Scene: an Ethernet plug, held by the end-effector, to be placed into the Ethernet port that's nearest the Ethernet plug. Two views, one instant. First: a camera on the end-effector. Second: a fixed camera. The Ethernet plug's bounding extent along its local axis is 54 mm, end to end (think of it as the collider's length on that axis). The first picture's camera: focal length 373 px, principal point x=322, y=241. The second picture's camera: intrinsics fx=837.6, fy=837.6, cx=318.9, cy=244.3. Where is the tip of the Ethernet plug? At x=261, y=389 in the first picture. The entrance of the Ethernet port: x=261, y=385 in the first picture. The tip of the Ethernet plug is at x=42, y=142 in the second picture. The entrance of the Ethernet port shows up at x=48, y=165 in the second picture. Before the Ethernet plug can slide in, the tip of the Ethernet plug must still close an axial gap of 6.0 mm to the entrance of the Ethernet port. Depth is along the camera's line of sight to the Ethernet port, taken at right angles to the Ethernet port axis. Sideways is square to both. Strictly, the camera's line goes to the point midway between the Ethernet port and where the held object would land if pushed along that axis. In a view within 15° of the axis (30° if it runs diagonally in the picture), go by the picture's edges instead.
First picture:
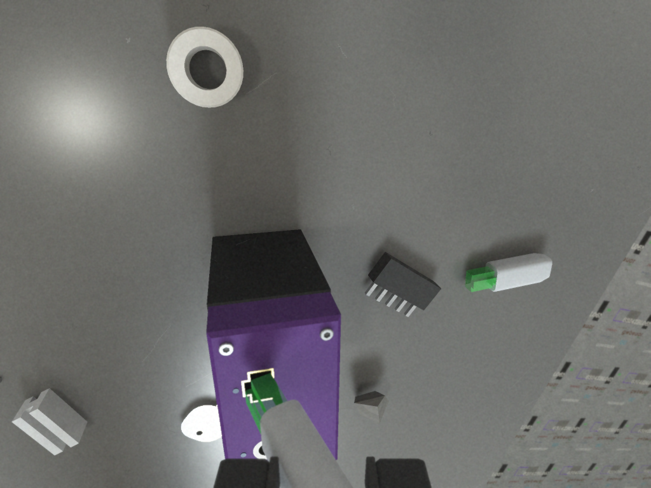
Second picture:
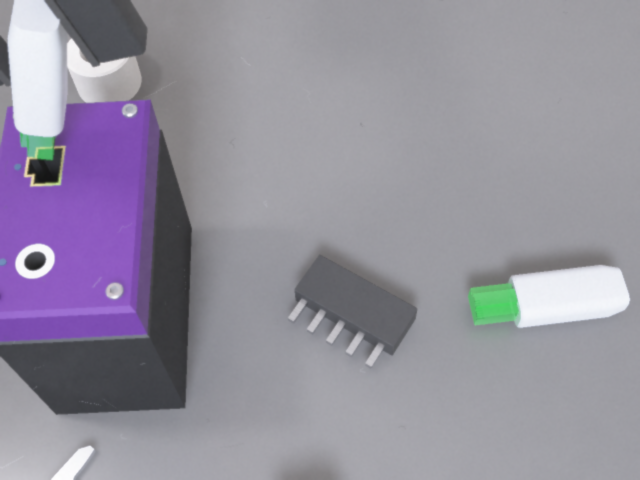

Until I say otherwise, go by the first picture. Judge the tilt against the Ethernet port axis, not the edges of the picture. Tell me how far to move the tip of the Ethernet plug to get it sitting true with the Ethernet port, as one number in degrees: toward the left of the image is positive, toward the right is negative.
-16.1°
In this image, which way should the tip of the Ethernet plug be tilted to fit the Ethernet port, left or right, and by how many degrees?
Right, 16.1 degrees
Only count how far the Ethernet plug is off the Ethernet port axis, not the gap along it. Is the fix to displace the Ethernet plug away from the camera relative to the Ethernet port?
Yes
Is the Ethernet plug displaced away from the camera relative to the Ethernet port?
No
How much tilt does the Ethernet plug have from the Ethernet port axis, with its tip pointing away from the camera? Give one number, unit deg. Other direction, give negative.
-1.3
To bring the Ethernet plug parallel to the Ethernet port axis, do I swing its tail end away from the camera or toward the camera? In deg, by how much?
toward, 1.3 degrees
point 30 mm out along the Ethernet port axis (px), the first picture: x=271, y=467
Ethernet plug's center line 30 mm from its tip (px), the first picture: x=304, y=468
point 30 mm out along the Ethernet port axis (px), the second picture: x=12, y=99
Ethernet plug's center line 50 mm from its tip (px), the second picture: x=38, y=19
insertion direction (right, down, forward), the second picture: [0.02, 0.49, 0.87]
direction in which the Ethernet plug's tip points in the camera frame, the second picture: [-0.26, 0.47, 0.85]
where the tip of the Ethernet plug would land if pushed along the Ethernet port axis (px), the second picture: x=49, y=154
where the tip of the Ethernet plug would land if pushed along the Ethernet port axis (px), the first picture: x=260, y=376
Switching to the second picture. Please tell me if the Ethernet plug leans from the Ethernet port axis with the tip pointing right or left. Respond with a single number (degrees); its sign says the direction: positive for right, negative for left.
-13.7
